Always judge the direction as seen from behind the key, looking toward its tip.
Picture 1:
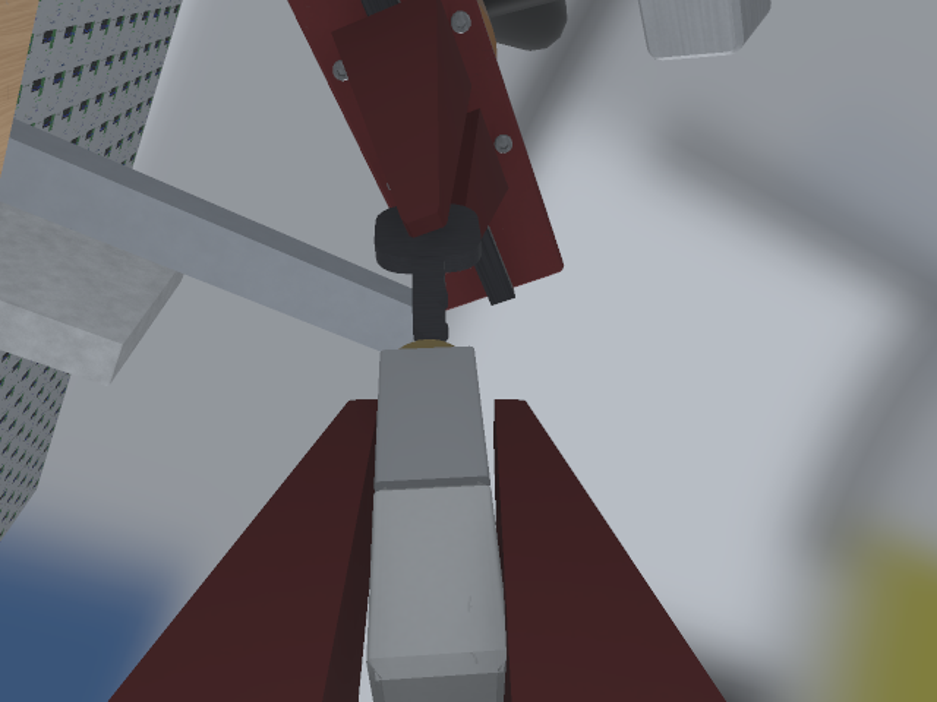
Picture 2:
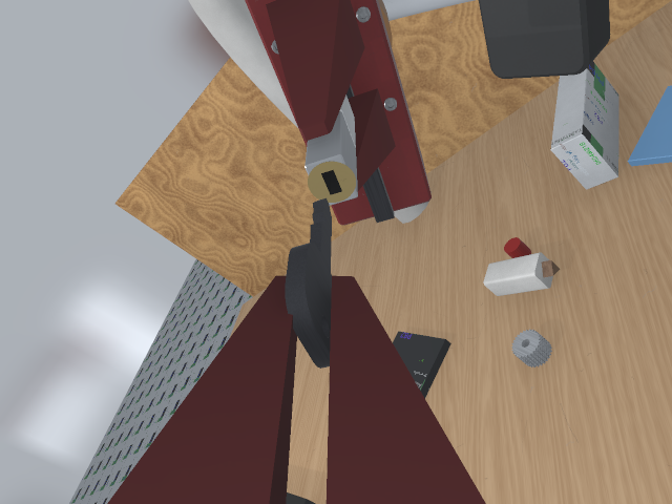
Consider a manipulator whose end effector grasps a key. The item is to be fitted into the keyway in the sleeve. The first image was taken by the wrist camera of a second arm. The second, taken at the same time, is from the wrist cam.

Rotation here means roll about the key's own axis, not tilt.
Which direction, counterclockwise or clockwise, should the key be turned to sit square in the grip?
Clockwise
